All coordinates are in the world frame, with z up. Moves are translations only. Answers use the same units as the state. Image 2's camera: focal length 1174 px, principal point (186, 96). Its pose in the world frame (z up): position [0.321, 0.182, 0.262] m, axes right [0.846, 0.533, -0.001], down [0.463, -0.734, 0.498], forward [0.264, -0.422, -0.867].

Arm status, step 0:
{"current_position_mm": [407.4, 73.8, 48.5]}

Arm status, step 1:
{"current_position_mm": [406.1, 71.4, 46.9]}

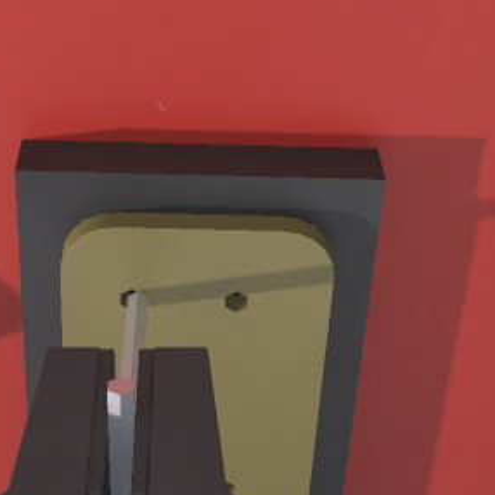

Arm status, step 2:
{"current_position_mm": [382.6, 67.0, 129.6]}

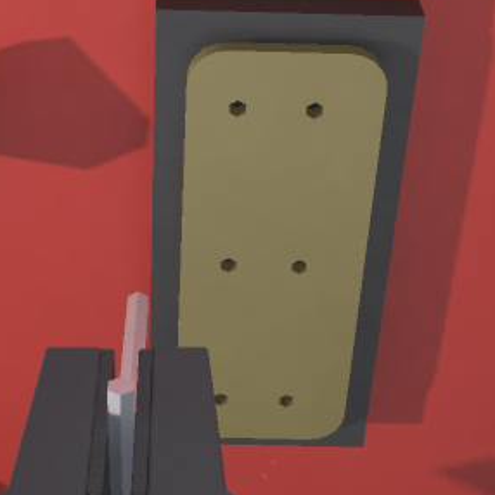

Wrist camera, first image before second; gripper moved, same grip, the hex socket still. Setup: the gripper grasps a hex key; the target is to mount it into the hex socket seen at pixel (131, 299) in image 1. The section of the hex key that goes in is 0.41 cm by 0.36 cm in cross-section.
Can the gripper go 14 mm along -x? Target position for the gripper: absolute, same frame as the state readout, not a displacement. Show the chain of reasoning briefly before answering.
Now at [382.6, 67.0, 129.6]
Move by [-14.0, 0.0, 0.0]
x: 382.6 - 14.0 = 368.6
y: 67.0 + 0.0 = 67.0
z: 129.6 + 0.0 = 129.6
Answer: [368.6, 67.0, 129.6]

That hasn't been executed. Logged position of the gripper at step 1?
[406.1, 71.4, 46.9]
